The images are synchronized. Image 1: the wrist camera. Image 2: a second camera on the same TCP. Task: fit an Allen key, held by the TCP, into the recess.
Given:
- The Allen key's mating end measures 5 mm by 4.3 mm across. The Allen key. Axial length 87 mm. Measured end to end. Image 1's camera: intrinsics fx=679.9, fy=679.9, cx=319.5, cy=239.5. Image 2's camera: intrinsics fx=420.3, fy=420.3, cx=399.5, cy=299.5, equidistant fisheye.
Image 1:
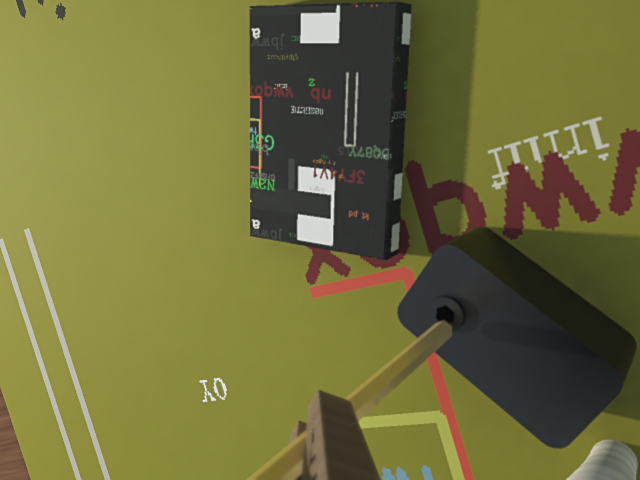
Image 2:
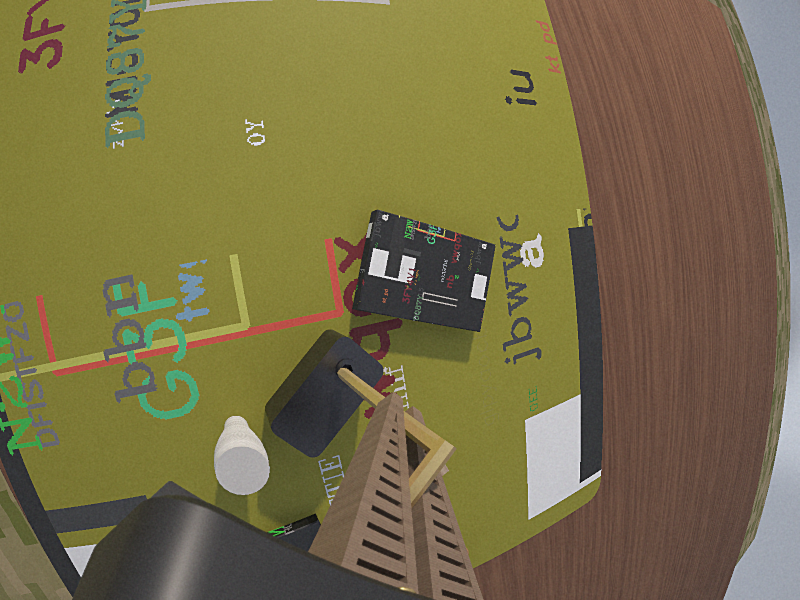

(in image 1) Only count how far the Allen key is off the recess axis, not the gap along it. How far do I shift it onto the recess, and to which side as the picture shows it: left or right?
0.9 mm to the left
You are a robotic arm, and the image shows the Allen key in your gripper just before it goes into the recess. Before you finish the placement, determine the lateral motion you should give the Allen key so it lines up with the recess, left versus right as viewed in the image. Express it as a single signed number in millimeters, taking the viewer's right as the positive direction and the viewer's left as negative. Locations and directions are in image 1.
-0.9 mm
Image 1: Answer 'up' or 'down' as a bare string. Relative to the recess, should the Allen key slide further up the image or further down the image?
up
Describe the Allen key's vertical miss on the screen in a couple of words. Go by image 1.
Too far down
